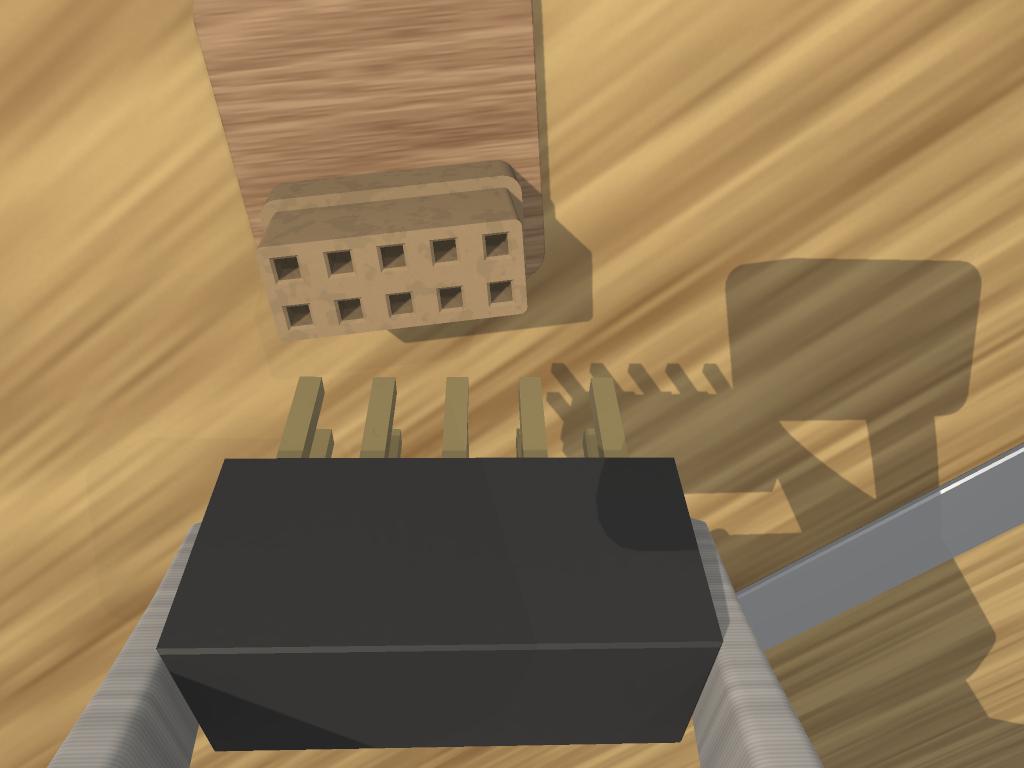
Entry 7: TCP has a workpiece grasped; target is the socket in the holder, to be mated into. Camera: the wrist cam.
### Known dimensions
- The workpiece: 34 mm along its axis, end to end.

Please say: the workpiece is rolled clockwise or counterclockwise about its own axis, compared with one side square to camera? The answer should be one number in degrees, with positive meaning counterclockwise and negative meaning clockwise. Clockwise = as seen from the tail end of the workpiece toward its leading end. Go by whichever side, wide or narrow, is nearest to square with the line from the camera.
3
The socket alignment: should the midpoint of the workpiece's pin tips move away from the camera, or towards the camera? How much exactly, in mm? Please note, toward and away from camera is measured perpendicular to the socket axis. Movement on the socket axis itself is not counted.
0.0 mm
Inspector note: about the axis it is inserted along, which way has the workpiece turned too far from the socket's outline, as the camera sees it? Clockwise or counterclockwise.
clockwise
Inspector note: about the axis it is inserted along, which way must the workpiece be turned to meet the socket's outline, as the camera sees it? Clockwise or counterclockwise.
counterclockwise
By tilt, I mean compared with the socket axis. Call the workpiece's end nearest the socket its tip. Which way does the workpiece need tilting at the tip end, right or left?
Left
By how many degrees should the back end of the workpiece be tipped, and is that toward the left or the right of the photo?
4°, toward the right.
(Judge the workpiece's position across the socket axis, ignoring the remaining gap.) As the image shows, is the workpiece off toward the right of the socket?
Yes
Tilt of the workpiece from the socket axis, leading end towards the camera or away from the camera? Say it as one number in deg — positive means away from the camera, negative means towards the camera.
-9
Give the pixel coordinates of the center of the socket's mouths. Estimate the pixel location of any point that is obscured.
[397, 282]
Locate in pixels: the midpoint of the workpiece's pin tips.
[458, 411]
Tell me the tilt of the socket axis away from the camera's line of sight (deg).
24 deg
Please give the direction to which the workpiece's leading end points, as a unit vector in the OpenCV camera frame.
[-0.03, -0.66, 0.75]
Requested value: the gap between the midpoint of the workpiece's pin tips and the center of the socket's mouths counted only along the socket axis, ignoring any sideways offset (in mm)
36.1 mm
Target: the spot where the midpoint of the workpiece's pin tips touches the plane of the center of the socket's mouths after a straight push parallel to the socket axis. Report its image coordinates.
[446, 281]
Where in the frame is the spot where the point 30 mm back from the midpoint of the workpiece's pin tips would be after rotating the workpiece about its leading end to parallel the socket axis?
[477, 621]
